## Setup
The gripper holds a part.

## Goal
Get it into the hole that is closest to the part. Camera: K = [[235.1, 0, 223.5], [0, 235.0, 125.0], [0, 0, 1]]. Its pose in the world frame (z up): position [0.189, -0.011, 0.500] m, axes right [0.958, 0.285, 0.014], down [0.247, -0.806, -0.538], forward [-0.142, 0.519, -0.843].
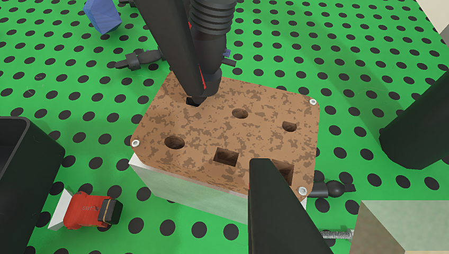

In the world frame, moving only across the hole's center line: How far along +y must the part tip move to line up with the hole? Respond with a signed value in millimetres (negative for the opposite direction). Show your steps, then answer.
Move right ≈ -2.8 mm, along [0.89, 0.45, 0.00]
Move to the far side ≈ 1.5 mm, along [-0.45, 0.89, 0.00]
y: -2.8 × 0.45 + 1.5 × 0.89 = 0.1 mm
Answer: 0.1
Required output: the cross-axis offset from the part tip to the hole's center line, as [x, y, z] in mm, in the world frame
[-3.2, 0.1, 0.0]
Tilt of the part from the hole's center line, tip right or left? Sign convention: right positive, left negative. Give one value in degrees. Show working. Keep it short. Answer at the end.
Tip at (197, 102)
50 mm back along its center line: (207, 39)
If it were straight, that would be at (189, 42)
The difference has a component of 18.0 px right
At about 1.92 px/mm, that's 18.0 / 1.92 = 9.4 mm
Its upper end leans asin(9.4 / 50) = 11° that way, so its tip points left
Answer: -11
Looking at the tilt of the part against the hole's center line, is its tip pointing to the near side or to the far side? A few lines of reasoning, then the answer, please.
Tip at (197, 102)
50 mm back along its center line: (207, 39)
If it were straight, that would be at (189, 42)
The difference has a component of 2.7 px to the far side
At about 1.25 px/mm, that's 2.7 / 1.25 = 2.2 mm
Its upper end leans asin(2.2 / 50) = 3° that way, so its tip points to the near side
Answer: near side
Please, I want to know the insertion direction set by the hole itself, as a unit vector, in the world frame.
[0.00, 0.00, -1.00]
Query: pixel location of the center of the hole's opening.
(193, 102)
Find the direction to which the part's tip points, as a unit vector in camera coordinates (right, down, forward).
[-0.19, 0.59, 0.78]
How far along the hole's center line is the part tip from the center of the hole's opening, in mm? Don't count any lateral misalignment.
0.6 mm
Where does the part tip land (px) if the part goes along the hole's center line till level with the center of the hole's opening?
(197, 103)
